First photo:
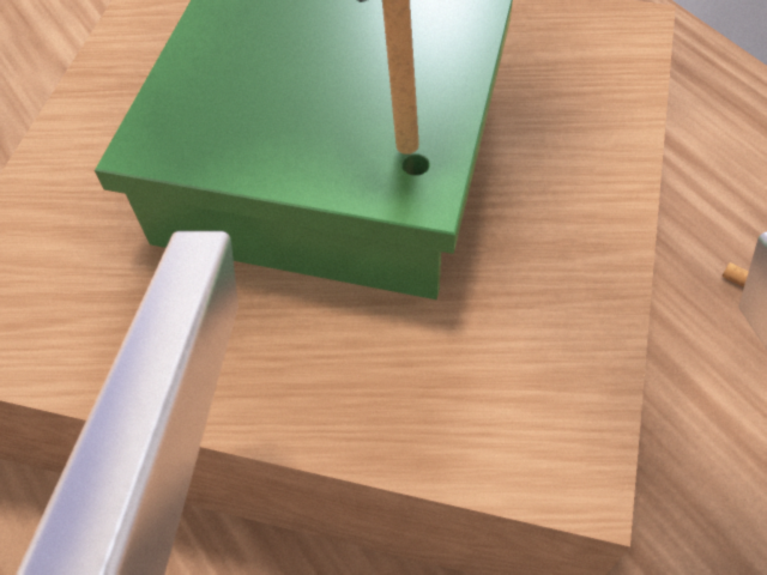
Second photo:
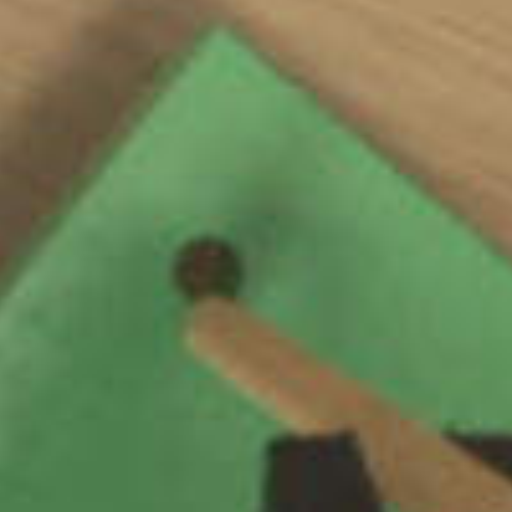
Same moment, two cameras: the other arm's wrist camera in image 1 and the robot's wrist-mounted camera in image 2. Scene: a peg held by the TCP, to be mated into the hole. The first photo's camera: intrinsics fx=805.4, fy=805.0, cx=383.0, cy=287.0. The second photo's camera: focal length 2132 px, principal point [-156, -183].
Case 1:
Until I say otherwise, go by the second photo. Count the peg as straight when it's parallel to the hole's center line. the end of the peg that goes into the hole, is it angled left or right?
left
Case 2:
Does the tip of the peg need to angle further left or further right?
Further right
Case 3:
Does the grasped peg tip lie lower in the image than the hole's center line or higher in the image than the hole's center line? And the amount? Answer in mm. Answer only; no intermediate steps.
Lower, 4.2 mm
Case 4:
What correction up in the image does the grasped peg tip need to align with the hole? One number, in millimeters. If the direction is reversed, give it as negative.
4.2
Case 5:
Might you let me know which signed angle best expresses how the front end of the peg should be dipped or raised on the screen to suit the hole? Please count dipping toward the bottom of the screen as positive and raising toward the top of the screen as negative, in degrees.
+2°
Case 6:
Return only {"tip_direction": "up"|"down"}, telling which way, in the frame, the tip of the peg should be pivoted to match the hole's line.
{"tip_direction": "down"}
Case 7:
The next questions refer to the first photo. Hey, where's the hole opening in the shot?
[415, 164]
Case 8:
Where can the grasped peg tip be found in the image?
[407, 146]
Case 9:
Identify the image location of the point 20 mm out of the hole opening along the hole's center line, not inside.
[415, 98]
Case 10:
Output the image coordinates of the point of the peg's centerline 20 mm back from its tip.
[402, 77]
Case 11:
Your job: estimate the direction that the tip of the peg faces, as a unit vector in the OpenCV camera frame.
[0.08, 0.54, 0.84]
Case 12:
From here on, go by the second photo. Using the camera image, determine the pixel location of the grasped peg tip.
[212, 327]
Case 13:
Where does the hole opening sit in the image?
[208, 272]
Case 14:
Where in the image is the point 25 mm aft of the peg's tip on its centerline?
[310, 397]
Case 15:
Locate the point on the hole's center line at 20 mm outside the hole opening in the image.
[272, 310]
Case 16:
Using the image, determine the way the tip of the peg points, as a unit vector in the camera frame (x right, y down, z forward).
[-0.10, 0.04, 0.99]
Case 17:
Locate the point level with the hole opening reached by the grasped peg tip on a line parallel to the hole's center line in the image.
[207, 324]
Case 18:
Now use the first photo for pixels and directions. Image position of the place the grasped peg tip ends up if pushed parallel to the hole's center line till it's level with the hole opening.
[407, 151]
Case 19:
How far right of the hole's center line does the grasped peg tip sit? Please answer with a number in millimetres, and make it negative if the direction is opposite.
-1.8
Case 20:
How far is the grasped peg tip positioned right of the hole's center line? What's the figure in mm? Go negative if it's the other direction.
-1.8
